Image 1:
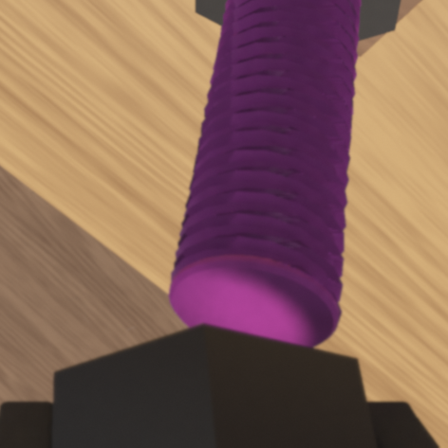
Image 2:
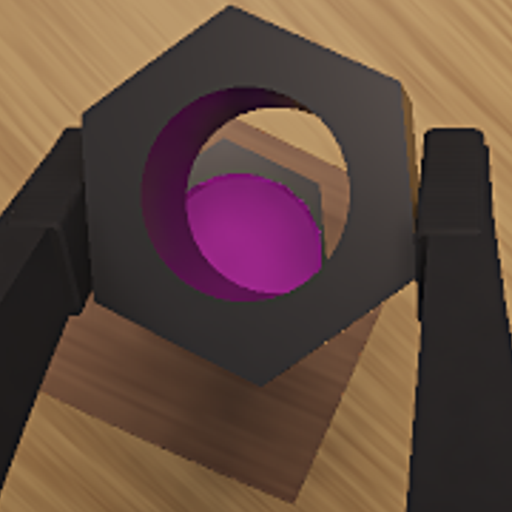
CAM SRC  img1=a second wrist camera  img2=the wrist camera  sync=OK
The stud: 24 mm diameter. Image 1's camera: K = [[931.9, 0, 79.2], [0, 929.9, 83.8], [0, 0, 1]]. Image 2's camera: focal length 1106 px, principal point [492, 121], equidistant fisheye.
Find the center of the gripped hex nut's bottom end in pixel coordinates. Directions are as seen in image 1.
[203, 400]

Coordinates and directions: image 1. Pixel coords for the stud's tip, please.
[251, 313]

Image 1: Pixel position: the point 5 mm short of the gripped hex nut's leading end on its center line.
[207, 436]

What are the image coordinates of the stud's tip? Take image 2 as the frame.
[241, 255]

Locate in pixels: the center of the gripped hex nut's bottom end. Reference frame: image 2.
[275, 200]

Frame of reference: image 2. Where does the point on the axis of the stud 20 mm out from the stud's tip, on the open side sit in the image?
[245, 260]

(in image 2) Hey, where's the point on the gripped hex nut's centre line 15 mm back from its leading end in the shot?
[252, 195]

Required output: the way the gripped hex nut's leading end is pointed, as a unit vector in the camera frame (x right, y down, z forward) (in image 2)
[-0.01, 0.11, 0.99]

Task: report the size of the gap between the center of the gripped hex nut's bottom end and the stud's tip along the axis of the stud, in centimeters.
1.01

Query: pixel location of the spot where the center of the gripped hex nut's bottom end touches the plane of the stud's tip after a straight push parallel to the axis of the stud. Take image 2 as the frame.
[271, 201]

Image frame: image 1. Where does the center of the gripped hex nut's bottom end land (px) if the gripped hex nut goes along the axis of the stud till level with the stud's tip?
[214, 334]

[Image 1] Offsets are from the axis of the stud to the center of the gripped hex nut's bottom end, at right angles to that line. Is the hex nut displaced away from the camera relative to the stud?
Yes

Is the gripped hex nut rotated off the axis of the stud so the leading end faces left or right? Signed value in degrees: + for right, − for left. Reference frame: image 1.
-14

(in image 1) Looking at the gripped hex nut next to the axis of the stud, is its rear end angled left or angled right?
Right

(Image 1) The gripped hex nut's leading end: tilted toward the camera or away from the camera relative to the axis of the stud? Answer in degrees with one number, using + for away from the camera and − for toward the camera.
-1

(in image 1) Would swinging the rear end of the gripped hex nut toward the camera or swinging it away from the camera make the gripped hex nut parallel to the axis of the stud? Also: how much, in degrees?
1° toward

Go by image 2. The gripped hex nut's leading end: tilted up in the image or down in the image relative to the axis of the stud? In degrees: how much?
1° down

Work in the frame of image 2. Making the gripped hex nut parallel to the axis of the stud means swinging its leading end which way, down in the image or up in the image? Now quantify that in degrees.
1° up

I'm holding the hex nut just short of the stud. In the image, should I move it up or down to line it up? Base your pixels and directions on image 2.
down

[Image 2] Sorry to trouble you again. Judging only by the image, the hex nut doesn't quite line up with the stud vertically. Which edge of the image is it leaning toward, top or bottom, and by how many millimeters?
Top, 7.7 mm
